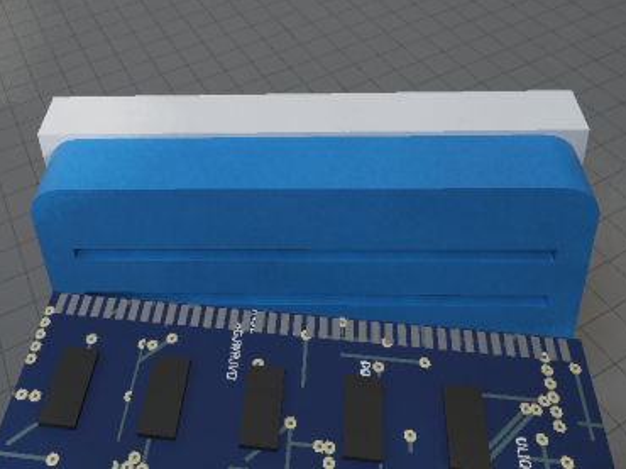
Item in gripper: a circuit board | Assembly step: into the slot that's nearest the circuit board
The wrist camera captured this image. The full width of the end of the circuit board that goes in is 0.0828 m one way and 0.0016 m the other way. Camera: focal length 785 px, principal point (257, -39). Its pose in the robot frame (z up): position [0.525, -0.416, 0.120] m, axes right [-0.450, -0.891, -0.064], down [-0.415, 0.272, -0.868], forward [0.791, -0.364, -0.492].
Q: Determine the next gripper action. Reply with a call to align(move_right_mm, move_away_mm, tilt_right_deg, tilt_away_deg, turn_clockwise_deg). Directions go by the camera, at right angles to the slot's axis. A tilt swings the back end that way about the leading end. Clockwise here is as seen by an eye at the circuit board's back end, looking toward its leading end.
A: align(0.2, 3.1, 3, 0, -3)

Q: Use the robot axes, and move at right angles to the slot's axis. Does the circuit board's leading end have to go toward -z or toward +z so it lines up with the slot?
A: -z

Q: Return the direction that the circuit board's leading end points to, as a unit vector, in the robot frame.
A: [0.84, -0.55, 0.00]

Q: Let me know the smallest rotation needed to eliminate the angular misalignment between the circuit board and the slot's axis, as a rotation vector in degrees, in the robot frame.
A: [0, 0, 3]

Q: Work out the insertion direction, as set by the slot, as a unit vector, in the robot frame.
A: [0.87, -0.50, 0.00]
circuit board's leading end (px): (307, 316)
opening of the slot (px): (308, 255)
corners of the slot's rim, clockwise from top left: (76, 248), (552, 250), (550, 262), (79, 260)
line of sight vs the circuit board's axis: 54 deg
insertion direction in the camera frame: [0.06, -0.50, 0.87]
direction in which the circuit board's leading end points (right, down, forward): [0.11, -0.50, 0.86]
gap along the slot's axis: 14.4 mm
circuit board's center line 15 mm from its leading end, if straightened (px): (307, 411)
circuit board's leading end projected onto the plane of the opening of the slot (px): (307, 243)
